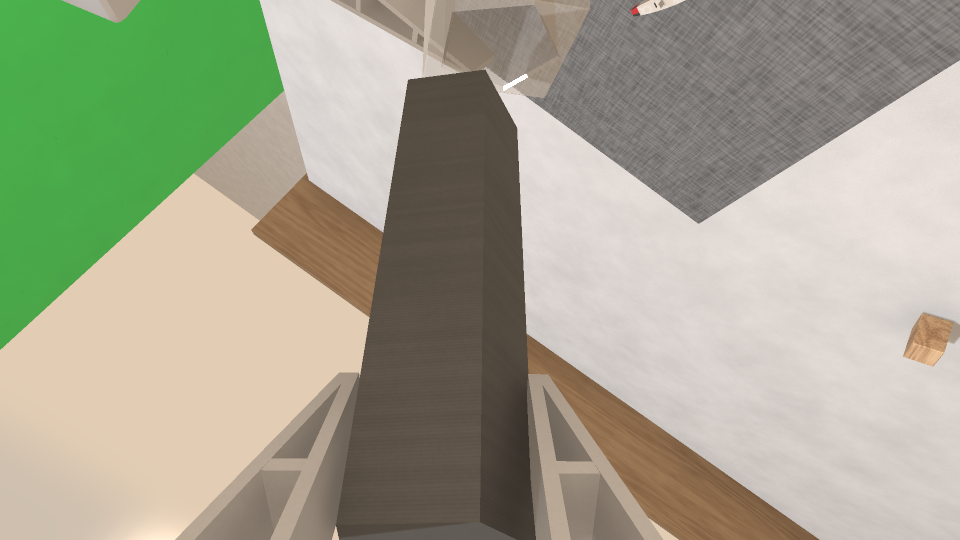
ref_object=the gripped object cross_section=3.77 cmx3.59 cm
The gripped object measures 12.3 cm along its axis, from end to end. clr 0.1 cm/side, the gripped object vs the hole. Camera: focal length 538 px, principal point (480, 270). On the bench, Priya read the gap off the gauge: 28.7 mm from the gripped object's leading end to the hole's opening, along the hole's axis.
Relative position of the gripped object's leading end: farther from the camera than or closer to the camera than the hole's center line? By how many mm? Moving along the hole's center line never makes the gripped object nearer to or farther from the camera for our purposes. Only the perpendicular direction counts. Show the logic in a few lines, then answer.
Tip at (456, 119), hole at (498, 49)
Gap along the axis ≈ 28.7 mm
Pushed straight in, it lands at (457, 45)
Its miss has a component of 3.7 px closer to the camera
Scale that way ≈ 2.11 px/mm
Offset = 3.7 / 2.11 = 1.8 mm
Answer: closer, 1.8 mm
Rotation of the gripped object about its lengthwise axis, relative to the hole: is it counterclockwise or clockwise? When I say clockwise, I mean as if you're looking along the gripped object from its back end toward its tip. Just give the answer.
counterclockwise
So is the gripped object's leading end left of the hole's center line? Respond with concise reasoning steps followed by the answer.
Tip at (456, 119), hole at (498, 49)
Gap along the axis ≈ 28.7 mm
Pushed straight in, it lands at (457, 45)
Its miss has a component of 41.3 px left
Scale that way ≈ 2.96 px/mm
Offset = 41.3 / 2.96 = 14.0 mm
Answer: yes
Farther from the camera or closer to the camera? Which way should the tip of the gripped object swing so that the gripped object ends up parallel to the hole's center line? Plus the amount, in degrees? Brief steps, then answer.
If it were straight, the gripped object would be seen about 56° from end-on
It's seen about 37° from end-on
Its back end leans 56 - 37 = 19° closer to the camera, so its tip points farther from the camera
Answer: closer, 19°
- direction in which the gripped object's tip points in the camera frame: [0.01, -0.80, 0.61]
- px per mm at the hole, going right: 2.9
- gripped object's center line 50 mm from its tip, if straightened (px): (454, 267)
